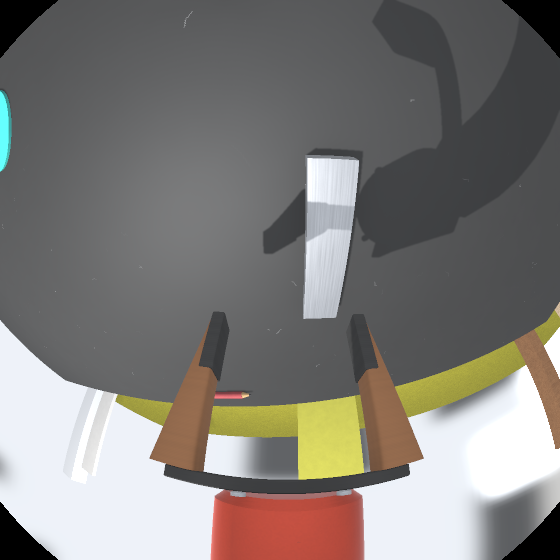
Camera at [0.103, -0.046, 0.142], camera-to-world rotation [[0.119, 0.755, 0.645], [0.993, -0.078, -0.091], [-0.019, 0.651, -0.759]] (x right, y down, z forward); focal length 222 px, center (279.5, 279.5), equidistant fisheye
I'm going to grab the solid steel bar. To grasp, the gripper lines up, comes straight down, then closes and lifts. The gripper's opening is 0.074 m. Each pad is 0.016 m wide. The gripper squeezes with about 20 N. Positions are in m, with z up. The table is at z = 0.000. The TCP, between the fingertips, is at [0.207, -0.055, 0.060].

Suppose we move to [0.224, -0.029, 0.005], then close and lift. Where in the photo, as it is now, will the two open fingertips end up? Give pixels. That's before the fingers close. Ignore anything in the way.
[276, 280] and [363, 282]

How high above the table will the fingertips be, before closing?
0.005 m

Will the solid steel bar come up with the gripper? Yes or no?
Yes
